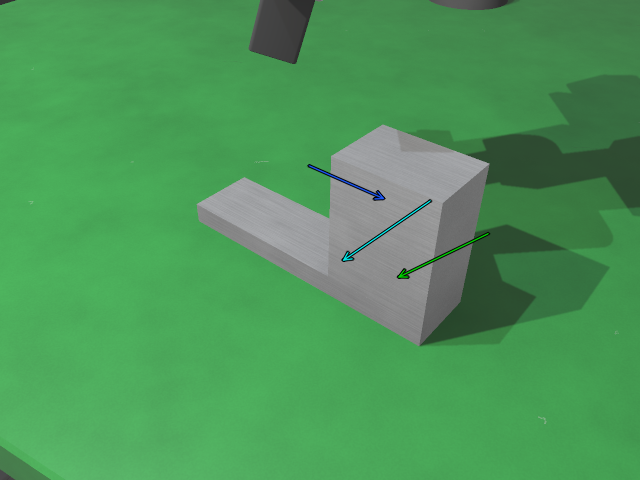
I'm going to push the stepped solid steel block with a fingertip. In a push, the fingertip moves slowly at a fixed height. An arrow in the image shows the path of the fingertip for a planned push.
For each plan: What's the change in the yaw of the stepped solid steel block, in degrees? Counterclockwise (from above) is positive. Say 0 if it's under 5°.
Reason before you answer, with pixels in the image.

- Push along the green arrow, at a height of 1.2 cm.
Center of mass: (371, 233)
Path: (488, 233) to (399, 276)
Looking along the push, its line passes 1.4 cm left of the center of mass.
Pushing on the left turns it clockwise.
Answer: -27
